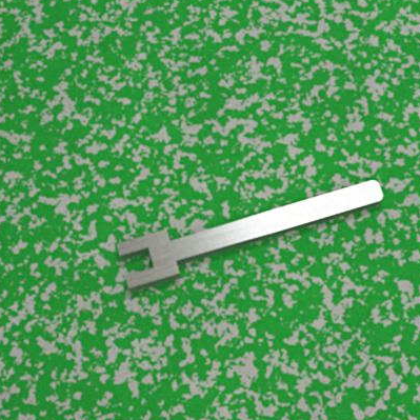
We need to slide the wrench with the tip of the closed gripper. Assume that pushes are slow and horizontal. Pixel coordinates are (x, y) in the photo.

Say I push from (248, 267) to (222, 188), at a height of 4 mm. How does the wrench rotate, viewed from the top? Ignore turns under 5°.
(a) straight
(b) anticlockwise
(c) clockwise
c
